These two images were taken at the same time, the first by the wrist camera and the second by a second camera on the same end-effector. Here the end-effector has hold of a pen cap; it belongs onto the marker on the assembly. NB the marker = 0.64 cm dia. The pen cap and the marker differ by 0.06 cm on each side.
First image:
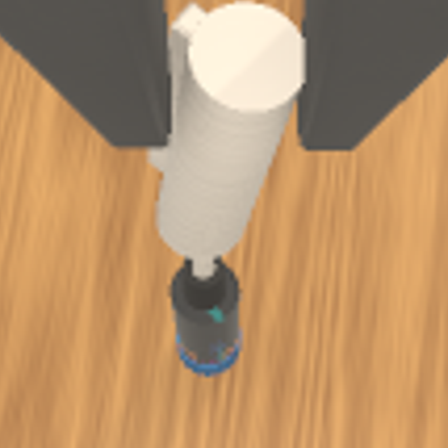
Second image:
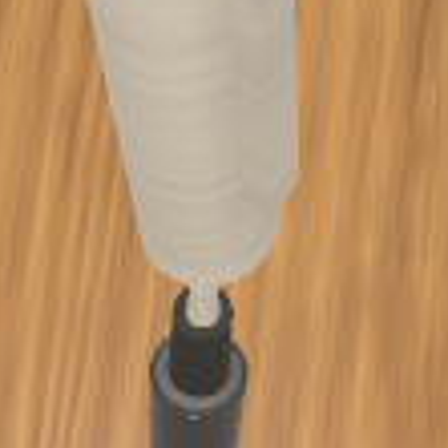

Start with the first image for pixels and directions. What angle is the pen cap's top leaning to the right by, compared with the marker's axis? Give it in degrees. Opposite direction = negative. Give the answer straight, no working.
7
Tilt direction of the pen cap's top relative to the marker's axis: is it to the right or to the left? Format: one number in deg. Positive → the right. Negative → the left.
7
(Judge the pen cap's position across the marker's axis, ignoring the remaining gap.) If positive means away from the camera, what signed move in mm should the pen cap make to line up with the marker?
-1.6 mm
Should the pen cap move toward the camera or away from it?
toward
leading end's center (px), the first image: [200, 218]
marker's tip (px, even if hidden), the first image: [202, 250]
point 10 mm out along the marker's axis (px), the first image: [200, 226]
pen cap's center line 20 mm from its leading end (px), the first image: [217, 161]
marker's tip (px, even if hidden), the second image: [205, 267]
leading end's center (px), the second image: [209, 225]
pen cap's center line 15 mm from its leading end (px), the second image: [192, 103]
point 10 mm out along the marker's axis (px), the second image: [210, 199]
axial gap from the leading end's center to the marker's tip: 8.8 mm
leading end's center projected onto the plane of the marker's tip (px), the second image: [205, 283]
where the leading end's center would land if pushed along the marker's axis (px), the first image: [202, 239]
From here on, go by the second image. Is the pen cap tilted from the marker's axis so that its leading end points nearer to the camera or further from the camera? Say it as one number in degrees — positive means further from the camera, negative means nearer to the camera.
1
